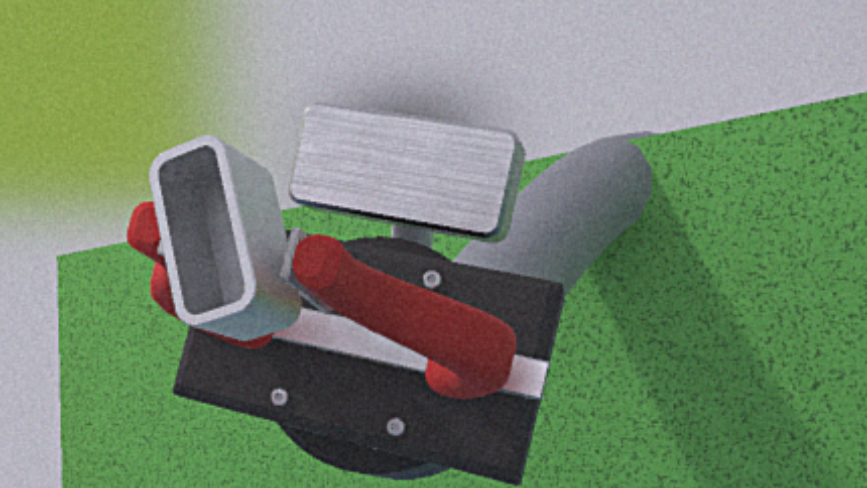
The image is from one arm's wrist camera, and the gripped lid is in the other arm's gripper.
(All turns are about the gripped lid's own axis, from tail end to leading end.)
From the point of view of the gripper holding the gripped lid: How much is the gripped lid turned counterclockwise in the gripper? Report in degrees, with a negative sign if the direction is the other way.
-28
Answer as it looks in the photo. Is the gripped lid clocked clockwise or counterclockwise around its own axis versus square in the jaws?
Counterclockwise
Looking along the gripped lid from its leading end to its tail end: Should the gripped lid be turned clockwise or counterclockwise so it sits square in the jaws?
Clockwise
